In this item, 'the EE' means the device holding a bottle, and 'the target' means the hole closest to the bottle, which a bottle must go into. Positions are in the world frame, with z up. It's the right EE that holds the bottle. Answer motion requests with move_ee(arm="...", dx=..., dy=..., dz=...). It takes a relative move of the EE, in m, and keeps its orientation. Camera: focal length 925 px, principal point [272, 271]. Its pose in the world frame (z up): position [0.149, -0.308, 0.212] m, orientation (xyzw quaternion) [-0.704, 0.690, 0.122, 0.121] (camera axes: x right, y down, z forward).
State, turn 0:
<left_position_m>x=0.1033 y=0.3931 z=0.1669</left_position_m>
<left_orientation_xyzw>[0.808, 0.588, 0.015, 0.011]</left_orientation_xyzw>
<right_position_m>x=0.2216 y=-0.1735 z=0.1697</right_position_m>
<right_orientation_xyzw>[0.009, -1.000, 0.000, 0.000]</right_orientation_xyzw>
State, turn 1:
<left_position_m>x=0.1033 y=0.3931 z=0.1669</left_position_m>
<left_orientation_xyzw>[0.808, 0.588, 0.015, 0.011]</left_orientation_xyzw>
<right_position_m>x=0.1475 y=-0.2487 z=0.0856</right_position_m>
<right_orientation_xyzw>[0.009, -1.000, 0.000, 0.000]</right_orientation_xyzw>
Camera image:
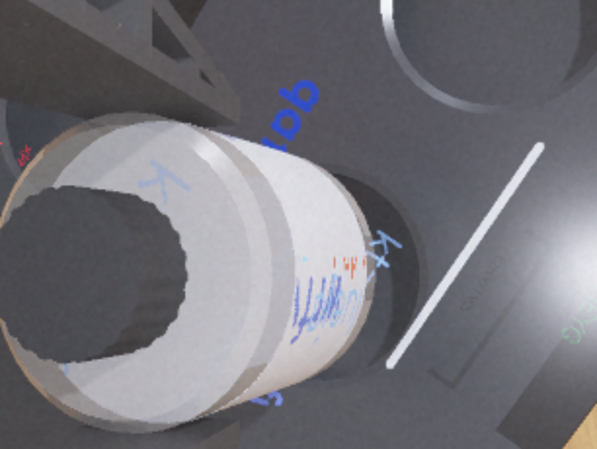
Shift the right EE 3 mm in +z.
move_ee(arm="right", dx=0.0000, dy=0.0000, dz=0.0030)

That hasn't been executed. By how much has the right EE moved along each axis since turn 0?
x=-0.0741 y=-0.0752 z=-0.0841

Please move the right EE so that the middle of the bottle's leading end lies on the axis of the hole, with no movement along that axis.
move_ee(arm="right", dx=-0.0014, dy=0.0014, dz=0.0000)
